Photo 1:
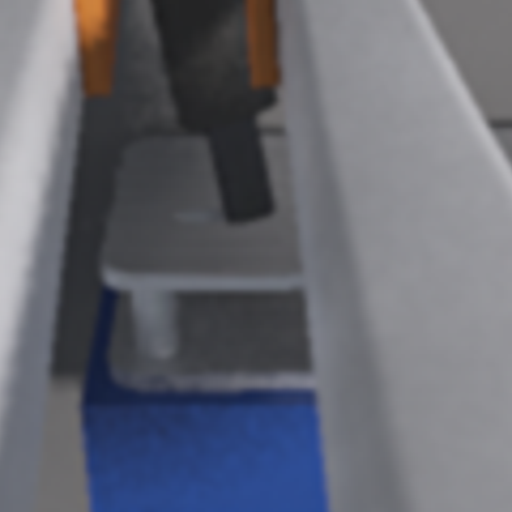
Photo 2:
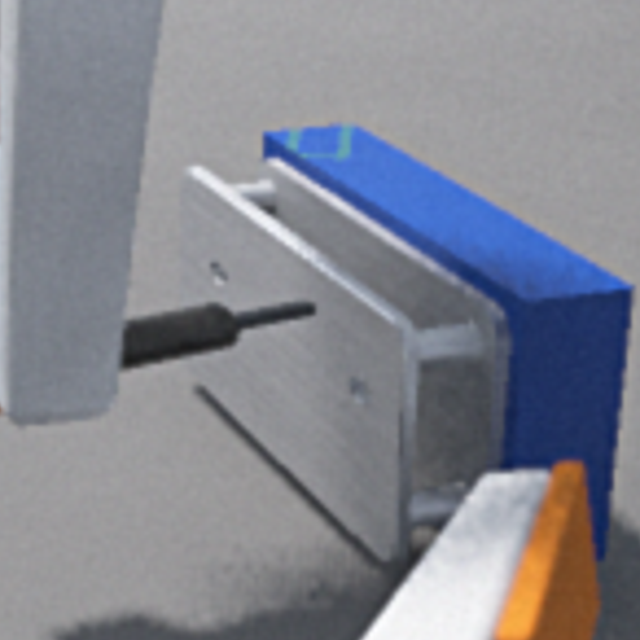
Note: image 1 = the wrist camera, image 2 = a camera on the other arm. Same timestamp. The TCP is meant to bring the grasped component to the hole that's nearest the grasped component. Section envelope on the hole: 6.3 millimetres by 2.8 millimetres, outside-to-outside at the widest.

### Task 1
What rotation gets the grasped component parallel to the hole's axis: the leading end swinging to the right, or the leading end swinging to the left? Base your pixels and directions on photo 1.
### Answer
left
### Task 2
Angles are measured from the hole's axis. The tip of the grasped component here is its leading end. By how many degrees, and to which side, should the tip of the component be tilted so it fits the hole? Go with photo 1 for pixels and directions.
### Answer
8° to the left
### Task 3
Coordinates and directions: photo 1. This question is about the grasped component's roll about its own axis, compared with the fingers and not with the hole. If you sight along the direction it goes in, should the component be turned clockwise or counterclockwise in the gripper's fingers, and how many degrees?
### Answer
Clockwise, 11 degrees
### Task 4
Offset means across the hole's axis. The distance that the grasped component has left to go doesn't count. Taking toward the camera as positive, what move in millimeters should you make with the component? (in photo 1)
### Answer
-10 mm
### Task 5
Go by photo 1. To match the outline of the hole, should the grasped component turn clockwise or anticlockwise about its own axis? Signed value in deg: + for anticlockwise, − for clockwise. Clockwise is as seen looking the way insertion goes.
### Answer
-14
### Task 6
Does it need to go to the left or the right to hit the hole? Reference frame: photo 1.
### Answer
left
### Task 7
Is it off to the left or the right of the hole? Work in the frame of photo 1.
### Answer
right
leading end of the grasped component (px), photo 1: [251, 217]
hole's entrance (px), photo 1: [204, 215]
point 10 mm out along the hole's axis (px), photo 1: [199, 137]
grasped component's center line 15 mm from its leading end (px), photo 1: [224, 92]
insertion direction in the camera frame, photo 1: [0.08, 0.94, 0.33]
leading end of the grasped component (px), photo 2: [305, 308]
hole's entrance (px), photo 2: [360, 390]
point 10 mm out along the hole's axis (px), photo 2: [287, 402]
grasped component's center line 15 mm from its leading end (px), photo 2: [201, 329]
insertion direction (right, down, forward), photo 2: [0.81, -0.20, 0.55]
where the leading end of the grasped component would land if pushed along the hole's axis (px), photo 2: [343, 303]
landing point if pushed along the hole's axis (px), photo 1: [253, 260]
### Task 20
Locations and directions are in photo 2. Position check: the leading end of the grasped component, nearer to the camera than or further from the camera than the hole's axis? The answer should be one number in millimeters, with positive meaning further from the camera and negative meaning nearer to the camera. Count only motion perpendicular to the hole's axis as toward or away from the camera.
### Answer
1
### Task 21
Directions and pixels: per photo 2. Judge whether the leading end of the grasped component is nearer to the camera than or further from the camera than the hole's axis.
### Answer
further
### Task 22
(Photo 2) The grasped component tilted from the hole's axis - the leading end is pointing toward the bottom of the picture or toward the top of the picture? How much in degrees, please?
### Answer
up, 3 degrees
